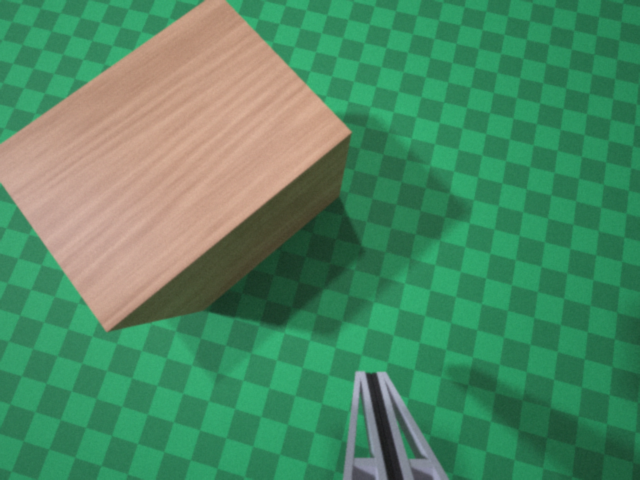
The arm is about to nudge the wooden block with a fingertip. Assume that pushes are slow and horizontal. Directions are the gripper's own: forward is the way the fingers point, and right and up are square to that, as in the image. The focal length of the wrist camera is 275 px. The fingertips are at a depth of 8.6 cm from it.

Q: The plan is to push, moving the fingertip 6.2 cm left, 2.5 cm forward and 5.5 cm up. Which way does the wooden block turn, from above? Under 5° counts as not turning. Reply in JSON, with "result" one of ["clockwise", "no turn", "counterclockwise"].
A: {"result": "clockwise"}

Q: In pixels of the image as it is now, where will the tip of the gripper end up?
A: (190, 189)

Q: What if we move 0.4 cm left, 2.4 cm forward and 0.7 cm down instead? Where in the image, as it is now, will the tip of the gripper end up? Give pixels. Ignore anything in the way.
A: (349, 348)

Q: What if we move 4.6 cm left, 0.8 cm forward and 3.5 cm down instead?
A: (240, 437)

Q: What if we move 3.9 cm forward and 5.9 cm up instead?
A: (362, 179)

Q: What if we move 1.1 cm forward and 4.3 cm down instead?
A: (359, 448)

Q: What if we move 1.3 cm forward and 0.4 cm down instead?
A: (363, 359)

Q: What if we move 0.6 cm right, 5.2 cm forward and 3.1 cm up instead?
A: (369, 238)

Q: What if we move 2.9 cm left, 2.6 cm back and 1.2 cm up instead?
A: (255, 418)
